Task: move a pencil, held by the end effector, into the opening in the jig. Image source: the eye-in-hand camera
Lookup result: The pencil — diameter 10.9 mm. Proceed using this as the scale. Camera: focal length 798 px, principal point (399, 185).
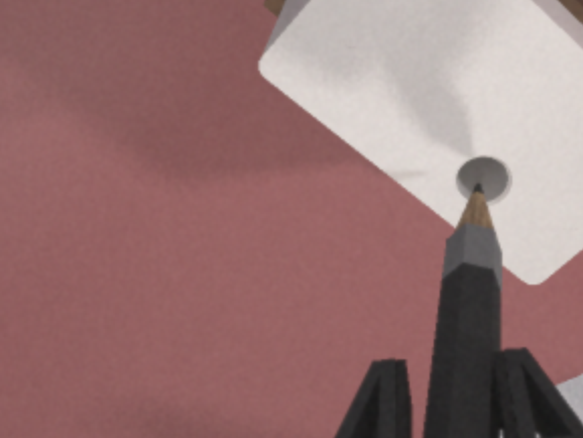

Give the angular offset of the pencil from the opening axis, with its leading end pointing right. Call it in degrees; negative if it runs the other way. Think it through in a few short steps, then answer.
Leading end at (478, 185)
50 mm back along its center line: (468, 338)
If it were straight, that would be at (506, 335)
The difference has a component of 38.2 px left
At about 6.25 px/mm, that's 38.2 / 6.25 = 6.1 mm
Its tail end leans asin(6.1 / 50) = 7° that way, so its leading end points right
Answer: 7

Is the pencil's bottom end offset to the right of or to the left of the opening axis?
left

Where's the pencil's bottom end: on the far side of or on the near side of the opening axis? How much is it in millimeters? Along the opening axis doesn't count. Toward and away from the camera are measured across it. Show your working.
Leading end at (478, 185), opening at (482, 181)
Gap along the axis ≈ 8.0 mm
Pushed straight in, it lands at (475, 167)
Its miss has a component of 15.0 px to the near side
Scale that way ≈ 3.91 px/mm
Offset = 15.0 / 3.91 = 3.8 mm
Answer: near side, 3.8 mm

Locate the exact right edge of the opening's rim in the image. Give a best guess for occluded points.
(508, 176)

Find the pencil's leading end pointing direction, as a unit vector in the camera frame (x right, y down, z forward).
[0.12, -0.49, 0.86]
